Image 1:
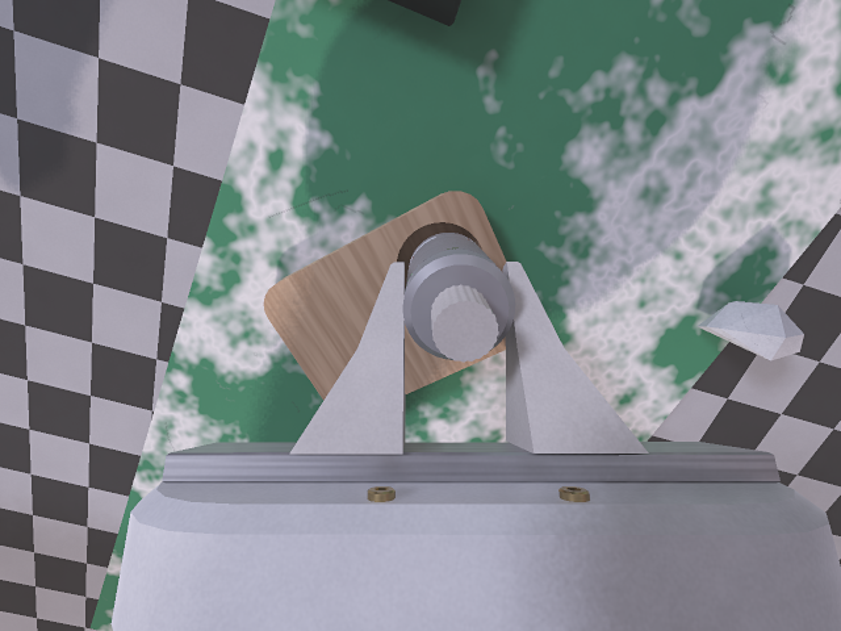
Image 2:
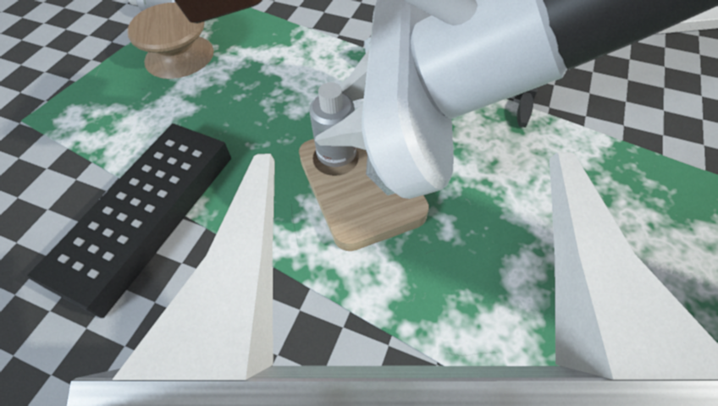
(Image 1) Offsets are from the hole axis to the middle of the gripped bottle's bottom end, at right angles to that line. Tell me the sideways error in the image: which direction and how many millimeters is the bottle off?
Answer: Right, 2.2 mm
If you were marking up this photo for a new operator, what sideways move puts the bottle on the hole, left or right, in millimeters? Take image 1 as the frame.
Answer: Left, 2.2 mm
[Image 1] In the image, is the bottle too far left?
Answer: No
